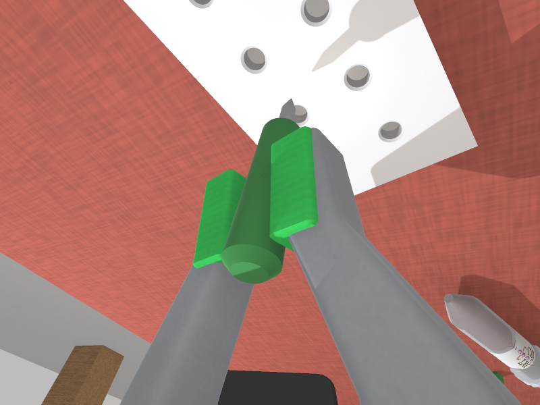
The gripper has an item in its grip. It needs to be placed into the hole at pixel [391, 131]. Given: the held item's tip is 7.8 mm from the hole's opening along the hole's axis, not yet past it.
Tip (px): (291, 99)
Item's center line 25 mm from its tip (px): (278, 149)
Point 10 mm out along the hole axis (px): (394, 149)
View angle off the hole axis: 34°
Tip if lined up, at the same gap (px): (393, 145)
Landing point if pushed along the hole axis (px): (294, 87)

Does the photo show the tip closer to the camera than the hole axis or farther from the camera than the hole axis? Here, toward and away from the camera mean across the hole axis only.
Closer

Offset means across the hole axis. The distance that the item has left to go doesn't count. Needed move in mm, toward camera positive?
-17.7 mm

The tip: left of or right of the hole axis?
Left

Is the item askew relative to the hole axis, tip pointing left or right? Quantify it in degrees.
0°
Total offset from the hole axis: 35.2 mm
